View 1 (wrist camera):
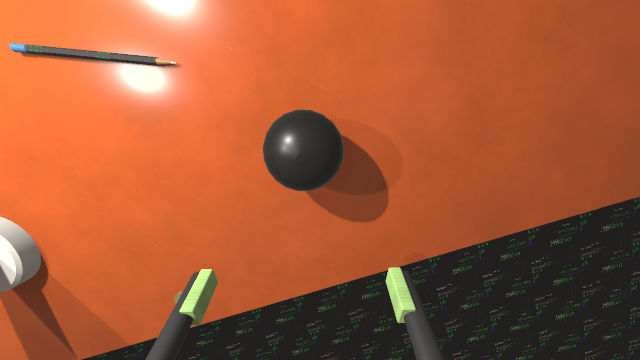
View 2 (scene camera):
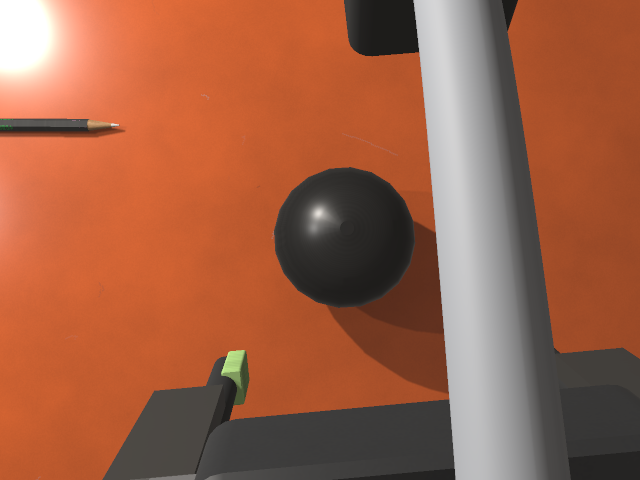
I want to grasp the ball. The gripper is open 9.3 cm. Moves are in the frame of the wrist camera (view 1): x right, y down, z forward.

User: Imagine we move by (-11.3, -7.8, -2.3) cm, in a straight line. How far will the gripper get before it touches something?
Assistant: All the way
